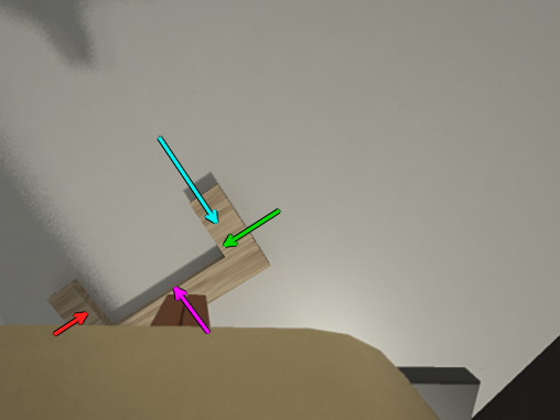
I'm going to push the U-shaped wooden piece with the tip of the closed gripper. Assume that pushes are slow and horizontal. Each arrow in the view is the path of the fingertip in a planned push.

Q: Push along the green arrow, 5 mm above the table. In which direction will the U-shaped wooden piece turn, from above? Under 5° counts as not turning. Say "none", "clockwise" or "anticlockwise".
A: none
